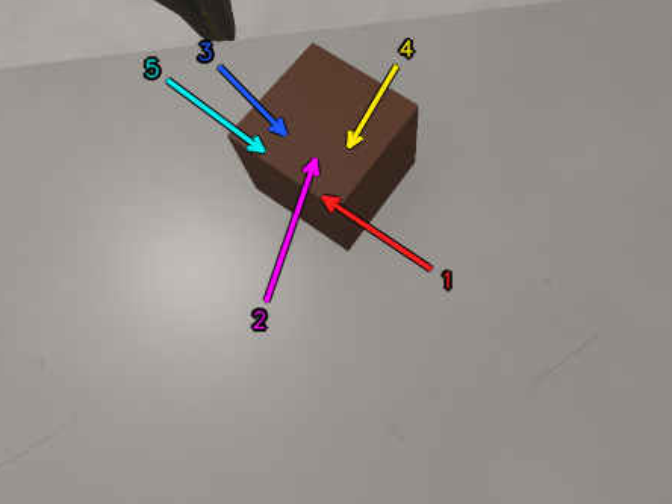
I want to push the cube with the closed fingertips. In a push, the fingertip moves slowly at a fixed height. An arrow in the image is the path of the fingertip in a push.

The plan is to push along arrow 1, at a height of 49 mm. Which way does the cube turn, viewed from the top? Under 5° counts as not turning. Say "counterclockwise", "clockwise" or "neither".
clockwise
